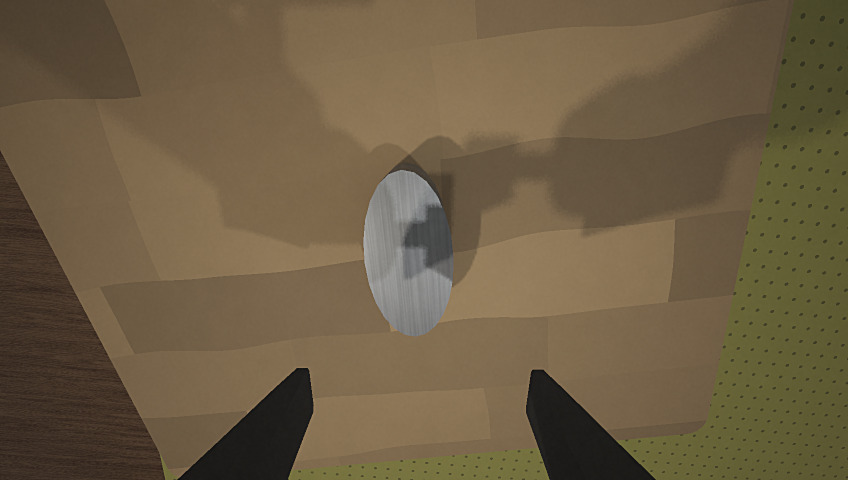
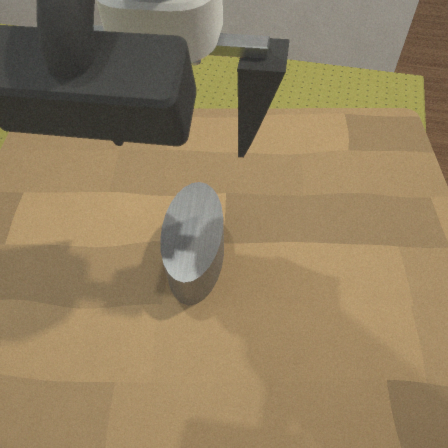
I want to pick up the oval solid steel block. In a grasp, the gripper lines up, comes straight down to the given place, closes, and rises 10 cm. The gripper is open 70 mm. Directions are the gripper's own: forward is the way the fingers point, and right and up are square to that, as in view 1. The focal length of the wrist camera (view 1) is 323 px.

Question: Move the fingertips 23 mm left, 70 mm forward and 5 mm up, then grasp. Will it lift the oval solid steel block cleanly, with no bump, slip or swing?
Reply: No.
